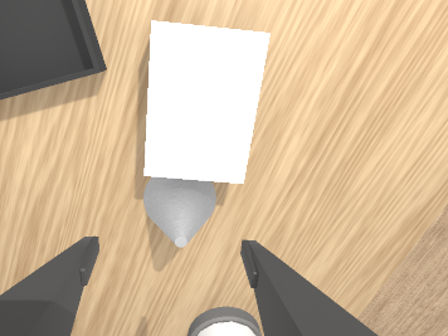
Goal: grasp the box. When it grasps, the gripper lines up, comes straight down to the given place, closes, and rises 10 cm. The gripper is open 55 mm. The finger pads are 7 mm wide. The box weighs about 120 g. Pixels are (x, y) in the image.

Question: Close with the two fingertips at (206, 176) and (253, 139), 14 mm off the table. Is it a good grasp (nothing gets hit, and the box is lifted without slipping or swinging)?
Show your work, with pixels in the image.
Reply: Way in: clear.
The fingers overlap it by 36 mm from their tips.
They meet a corner or a slope.
That's too steep for friction to hold.
Answer: No.
